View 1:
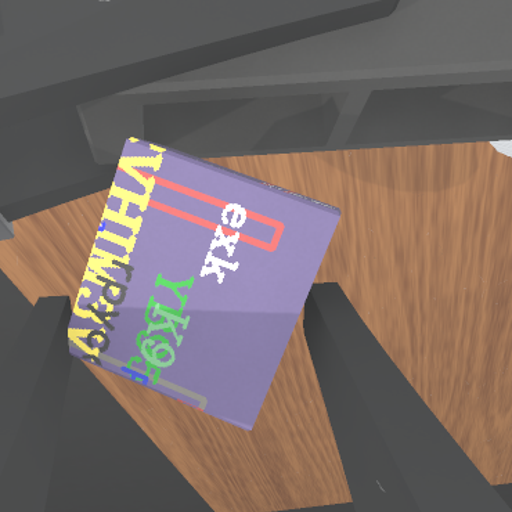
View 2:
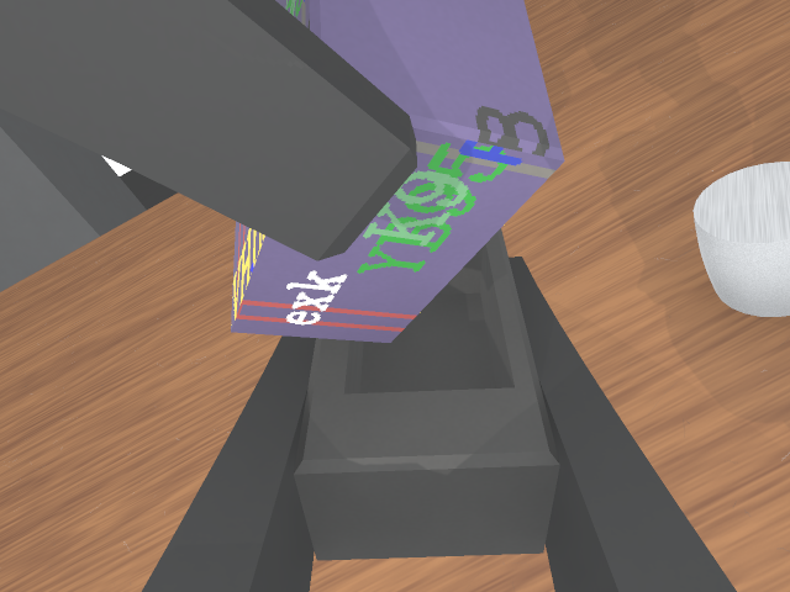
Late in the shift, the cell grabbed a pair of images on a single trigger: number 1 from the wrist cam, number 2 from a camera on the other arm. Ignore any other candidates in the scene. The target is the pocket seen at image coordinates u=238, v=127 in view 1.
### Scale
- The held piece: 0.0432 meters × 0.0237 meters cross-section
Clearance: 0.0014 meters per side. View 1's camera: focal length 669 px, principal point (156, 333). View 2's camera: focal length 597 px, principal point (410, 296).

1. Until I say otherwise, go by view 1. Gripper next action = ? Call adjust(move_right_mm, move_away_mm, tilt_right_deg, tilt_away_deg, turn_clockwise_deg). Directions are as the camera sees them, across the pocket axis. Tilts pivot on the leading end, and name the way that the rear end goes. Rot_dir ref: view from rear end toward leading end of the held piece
adjust(0.0, 18.2, 24, -24, 9)

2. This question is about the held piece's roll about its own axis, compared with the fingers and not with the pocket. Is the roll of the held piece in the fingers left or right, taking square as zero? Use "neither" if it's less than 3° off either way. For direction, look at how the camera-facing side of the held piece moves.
Left
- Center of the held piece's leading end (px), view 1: (240, 174)
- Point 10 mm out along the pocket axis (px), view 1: (240, 167)
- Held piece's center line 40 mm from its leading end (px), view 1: (176, 350)
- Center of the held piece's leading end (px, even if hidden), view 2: (310, 216)
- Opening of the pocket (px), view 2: (424, 298)
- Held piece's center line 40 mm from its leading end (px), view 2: (402, 15)
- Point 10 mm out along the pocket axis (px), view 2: (423, 253)
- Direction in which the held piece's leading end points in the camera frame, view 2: [-0.38, 0.43, 0.81]
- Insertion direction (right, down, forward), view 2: [0.04, 0.78, 0.62]
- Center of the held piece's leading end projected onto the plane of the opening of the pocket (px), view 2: (326, 308)
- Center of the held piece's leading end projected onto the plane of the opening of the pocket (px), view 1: (235, 87)
